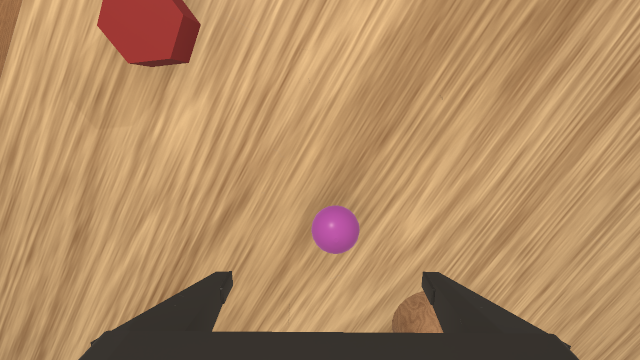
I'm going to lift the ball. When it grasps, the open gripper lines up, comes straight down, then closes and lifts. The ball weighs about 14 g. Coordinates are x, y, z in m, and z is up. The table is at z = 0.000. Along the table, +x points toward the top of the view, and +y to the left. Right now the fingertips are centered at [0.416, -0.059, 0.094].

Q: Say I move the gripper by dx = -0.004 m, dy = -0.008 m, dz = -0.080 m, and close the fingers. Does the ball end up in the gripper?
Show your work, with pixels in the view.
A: Open fingertips: [275, 221] and [401, 221]
Their height above the table: 0.014 m
Way in: clear.
The fingers overlap it by 0.021 m from their tips.
Width at the pads: 0.034 m
Once gripped, the pads press on it about 10° from head-on.
Weight: about 14 g
Center of mass: [335, 229], 0.005 m horizontally from the middle of where it's gripped
The pads can hold that.
Answer: Yes.

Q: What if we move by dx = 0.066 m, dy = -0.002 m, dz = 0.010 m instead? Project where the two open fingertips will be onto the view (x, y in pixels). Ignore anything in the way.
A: [218, 148] and [448, 147]

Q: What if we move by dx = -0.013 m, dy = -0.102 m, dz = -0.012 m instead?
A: [430, 287] and [606, 288]

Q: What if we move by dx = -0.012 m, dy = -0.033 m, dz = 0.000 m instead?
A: [299, 300] and [486, 301]

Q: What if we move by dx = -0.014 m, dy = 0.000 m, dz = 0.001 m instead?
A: [233, 303] and [419, 304]
